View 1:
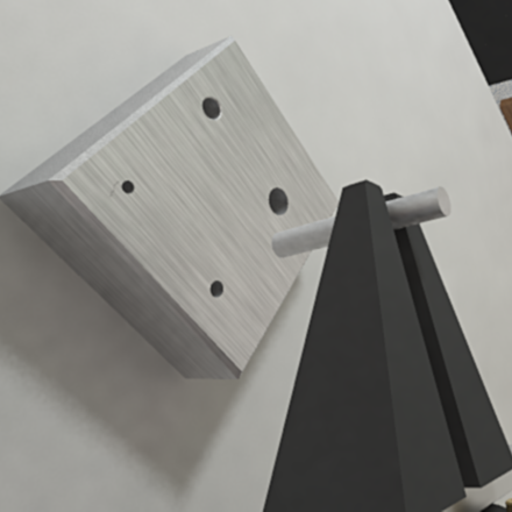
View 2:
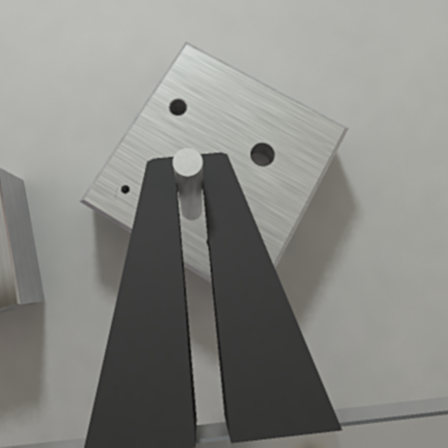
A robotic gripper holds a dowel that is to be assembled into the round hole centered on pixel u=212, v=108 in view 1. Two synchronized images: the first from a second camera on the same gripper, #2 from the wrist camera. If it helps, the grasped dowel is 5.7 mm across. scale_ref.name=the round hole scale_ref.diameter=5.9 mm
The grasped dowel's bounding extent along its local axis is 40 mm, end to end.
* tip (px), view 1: (280, 245)
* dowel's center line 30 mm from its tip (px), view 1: (398, 213)
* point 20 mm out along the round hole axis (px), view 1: (268, 88)
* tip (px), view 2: (191, 209)
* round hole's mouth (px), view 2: (178, 107)
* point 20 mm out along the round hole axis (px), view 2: (174, 84)
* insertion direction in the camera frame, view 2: [0.00, 0.29, 0.96]
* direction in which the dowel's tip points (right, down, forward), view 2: [0.00, 0.38, 0.92]
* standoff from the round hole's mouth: 25 mm
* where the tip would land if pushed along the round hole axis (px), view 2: (193, 220)
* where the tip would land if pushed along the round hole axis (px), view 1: (202, 256)

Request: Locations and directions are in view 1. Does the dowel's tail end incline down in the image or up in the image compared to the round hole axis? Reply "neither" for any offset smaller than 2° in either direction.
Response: up

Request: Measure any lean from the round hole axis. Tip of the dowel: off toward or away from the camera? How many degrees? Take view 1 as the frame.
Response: Toward, 3.1°

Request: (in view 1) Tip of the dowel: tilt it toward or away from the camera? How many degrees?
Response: Away, 3.1°

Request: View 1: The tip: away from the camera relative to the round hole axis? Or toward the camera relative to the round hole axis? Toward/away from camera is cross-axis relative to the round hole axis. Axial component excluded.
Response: toward

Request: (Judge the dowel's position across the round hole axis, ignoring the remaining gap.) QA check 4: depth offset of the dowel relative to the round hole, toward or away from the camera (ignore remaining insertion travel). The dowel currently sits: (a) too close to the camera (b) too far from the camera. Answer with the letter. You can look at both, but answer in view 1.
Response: a

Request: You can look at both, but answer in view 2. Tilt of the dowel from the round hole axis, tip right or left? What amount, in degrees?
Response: left, 0.2°

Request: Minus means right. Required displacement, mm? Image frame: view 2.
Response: 6 mm
